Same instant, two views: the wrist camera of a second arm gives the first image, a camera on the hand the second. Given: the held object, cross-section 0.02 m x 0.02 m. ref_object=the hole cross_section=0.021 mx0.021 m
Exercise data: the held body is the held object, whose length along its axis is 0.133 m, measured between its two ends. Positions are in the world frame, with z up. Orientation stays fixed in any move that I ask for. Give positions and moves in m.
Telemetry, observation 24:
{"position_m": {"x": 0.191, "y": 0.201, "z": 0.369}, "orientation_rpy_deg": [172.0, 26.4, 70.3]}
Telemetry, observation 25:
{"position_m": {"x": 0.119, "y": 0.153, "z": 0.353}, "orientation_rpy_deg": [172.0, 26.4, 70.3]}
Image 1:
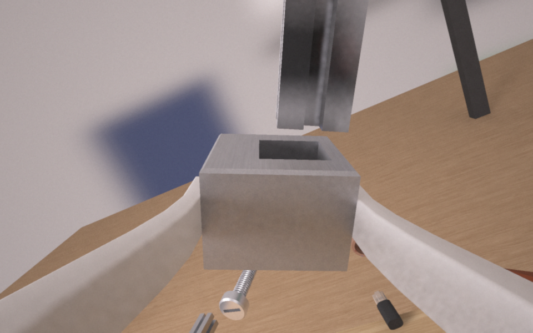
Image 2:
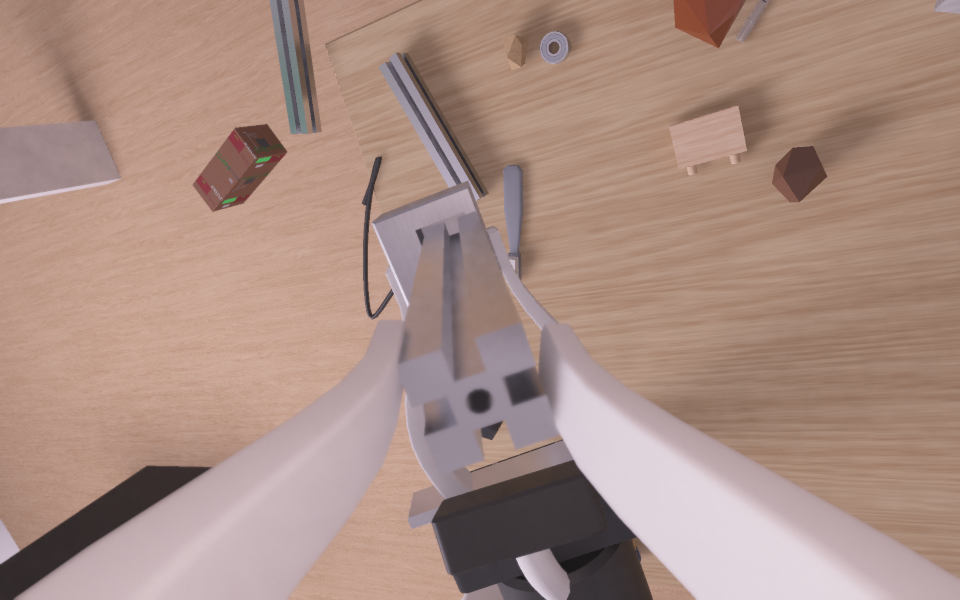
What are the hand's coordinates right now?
{"x": 0.119, "y": 0.153, "z": 0.353}

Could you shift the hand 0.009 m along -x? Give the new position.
{"x": 0.110, "y": 0.153, "z": 0.353}

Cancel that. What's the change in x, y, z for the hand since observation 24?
{"x": -0.072, "y": -0.048, "z": -0.016}

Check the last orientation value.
[172.0, 26.4, 70.3]
